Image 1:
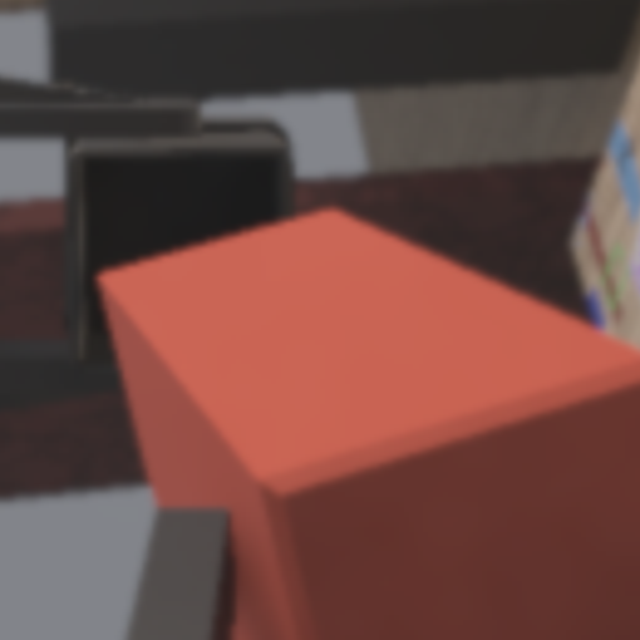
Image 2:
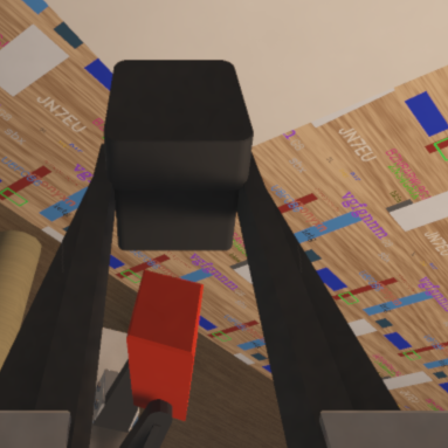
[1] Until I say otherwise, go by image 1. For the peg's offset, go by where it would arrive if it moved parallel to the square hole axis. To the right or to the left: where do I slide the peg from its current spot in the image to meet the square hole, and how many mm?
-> To the left, 5 mm
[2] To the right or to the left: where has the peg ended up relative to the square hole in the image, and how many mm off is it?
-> To the right, 5 mm
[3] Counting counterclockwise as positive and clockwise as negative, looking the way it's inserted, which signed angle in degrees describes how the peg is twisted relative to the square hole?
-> 13.5°
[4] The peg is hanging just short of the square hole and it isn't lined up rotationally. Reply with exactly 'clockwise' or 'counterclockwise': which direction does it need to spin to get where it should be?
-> clockwise
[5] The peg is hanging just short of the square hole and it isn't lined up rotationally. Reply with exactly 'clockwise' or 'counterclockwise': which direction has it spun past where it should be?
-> counterclockwise
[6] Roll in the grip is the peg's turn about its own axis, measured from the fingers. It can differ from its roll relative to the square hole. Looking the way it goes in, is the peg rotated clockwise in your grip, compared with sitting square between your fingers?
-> No
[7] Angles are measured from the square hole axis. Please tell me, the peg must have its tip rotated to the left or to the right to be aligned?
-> To the right.
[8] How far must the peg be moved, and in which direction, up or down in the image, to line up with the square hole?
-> 1 mm up
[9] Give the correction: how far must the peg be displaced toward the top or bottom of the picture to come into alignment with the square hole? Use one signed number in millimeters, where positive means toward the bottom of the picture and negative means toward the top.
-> -1 mm
